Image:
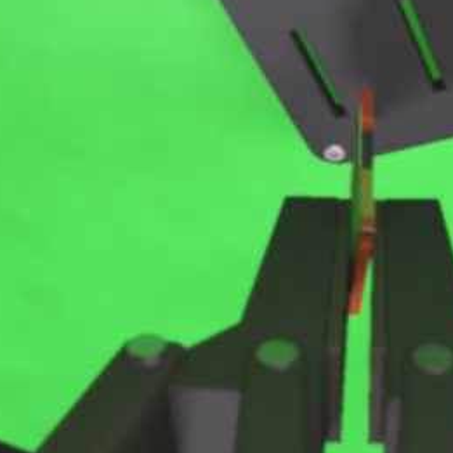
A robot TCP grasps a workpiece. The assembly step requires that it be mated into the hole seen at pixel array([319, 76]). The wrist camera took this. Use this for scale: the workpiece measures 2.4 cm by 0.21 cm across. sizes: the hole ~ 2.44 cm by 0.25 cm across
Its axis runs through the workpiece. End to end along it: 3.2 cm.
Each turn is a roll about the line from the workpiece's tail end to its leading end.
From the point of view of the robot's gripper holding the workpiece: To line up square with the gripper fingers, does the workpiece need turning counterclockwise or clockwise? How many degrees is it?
Counterclockwise, 5 degrees

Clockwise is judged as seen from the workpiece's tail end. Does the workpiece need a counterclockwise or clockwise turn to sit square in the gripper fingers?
Counterclockwise
